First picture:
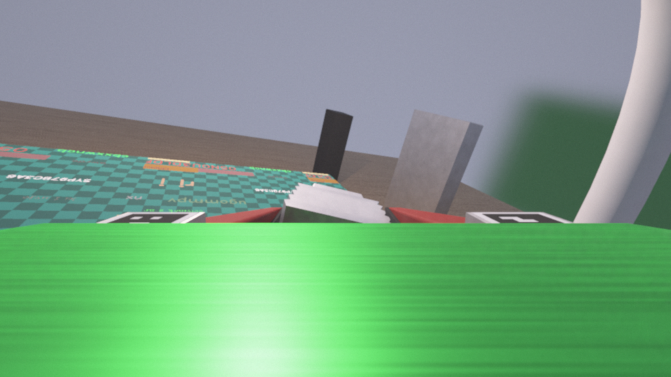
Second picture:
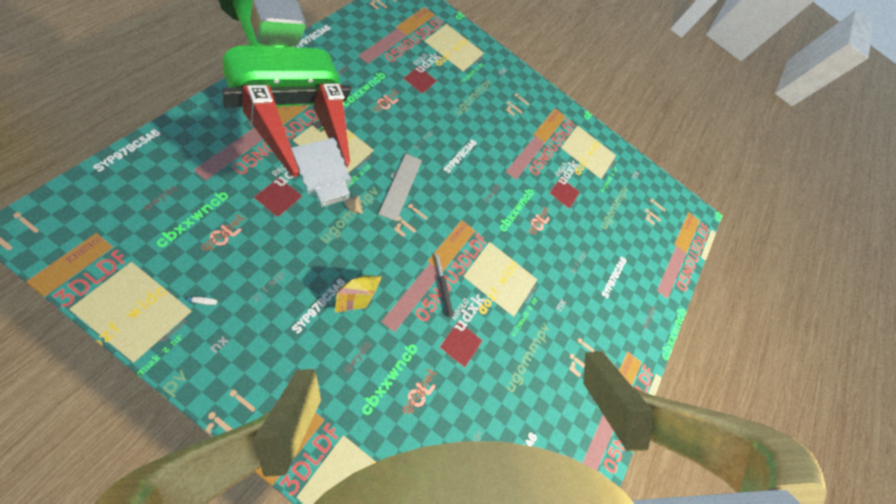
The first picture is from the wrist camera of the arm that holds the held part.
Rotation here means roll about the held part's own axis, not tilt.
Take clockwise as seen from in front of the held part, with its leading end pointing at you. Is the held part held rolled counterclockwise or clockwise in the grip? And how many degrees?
14 degrees counterclockwise
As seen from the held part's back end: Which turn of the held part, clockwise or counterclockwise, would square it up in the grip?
Counterclockwise
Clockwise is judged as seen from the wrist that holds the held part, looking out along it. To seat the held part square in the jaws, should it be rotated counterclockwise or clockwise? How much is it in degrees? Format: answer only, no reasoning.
14 degrees counterclockwise
